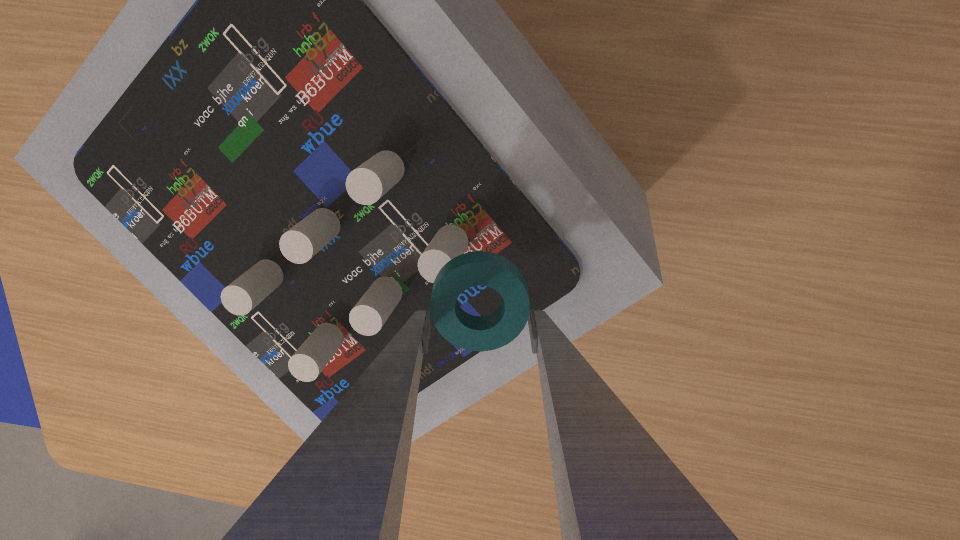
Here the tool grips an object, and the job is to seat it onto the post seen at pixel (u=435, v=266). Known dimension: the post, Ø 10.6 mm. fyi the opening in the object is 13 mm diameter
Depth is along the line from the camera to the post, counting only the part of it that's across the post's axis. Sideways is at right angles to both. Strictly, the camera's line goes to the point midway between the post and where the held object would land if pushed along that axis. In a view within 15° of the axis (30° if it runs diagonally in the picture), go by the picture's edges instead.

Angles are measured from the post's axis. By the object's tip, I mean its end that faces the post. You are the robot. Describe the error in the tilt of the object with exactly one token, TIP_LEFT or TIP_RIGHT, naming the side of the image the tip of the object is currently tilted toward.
TIP_LEFT

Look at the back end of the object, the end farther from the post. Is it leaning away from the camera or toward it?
Toward it

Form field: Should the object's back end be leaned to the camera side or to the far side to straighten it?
The back end should be leaned 4.9° to the far side.

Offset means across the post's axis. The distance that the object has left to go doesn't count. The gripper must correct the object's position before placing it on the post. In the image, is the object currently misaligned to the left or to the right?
To the right

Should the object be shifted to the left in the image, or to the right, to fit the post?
It should be shifted to the left.
